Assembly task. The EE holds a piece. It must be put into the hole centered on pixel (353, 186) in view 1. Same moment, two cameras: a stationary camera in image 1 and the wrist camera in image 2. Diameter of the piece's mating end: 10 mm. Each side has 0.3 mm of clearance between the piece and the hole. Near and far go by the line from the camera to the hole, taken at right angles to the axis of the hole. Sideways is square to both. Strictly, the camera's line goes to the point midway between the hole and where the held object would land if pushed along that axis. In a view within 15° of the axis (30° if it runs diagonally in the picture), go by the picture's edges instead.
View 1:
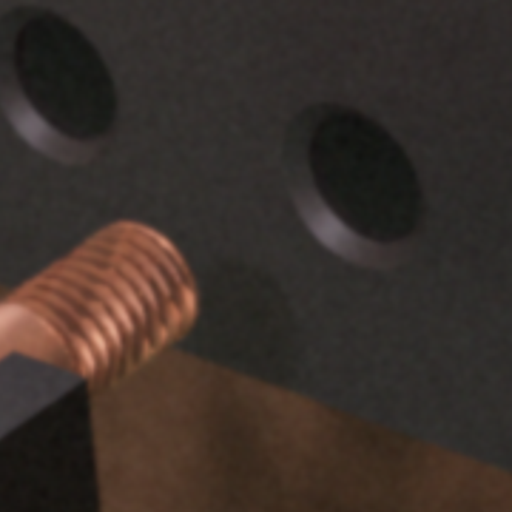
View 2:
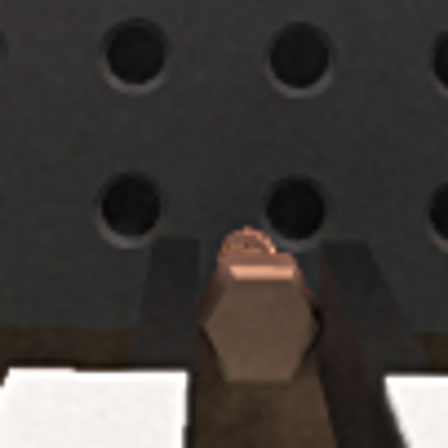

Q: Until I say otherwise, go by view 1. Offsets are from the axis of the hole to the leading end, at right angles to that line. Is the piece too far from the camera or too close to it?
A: Too far from the camera, by 10 mm.
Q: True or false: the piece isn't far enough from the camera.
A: False
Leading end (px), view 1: (149, 278)
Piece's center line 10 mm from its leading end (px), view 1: (62, 340)
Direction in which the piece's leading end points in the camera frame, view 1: [0.65, -0.43, 0.62]
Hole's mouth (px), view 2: (296, 213)
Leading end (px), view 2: (247, 257)
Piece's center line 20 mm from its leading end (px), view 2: (255, 298)
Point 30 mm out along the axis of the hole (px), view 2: (312, 263)
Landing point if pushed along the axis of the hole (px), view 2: (244, 236)
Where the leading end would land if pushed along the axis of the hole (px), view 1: (261, 202)
